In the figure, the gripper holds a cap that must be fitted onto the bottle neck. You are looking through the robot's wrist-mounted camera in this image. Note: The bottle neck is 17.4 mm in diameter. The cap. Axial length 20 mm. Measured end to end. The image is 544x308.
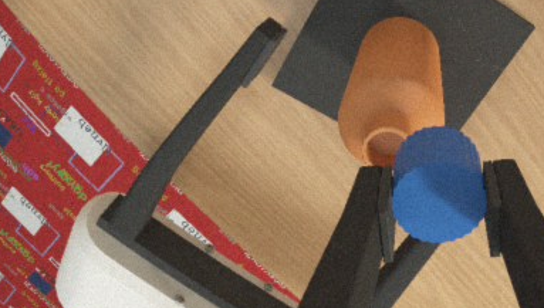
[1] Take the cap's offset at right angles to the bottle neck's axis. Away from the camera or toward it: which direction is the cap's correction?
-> Away from the camera.

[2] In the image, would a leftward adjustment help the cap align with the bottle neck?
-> Yes
